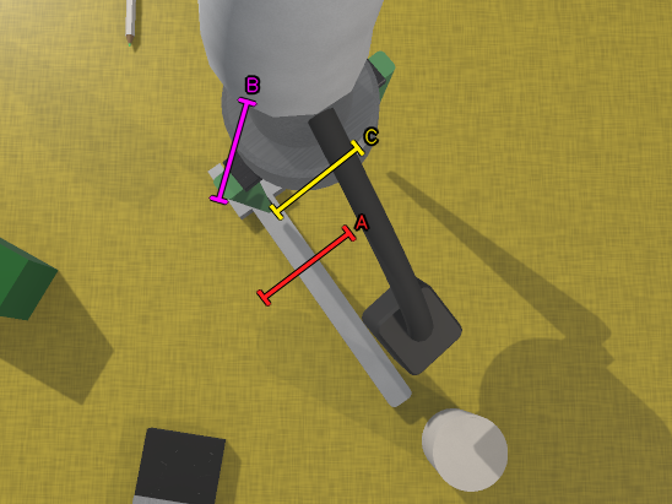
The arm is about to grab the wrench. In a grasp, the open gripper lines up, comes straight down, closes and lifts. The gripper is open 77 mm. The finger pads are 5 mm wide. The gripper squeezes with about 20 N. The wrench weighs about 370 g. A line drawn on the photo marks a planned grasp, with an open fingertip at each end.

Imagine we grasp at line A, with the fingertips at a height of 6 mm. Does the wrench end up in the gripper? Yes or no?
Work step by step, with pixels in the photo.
Open fingertips: (263, 297) and (348, 233)
Way in: clear.
The fingers overlap it by 4 mm from their tips.
Width at the pads: 17 mm
Once gripped, the pads press on it head-on.
Weight: about 370 g
Center of mass: (307, 265), 1 mm horizontally from the middle of where it's gripped
The pads can hold that.
Answer: Yes
